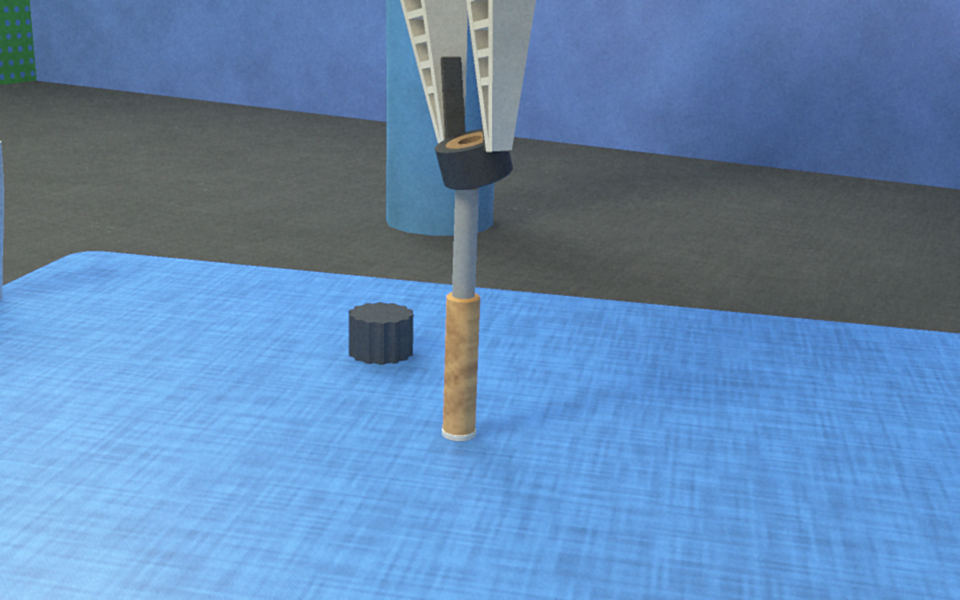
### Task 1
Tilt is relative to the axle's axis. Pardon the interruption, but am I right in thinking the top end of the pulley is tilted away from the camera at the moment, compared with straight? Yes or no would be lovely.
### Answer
No

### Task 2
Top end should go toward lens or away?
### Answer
away

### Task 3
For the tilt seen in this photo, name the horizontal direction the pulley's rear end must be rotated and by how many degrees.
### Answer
Right, 16°

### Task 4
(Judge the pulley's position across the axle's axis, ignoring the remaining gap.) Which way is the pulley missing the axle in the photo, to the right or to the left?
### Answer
It's missing it to the right.
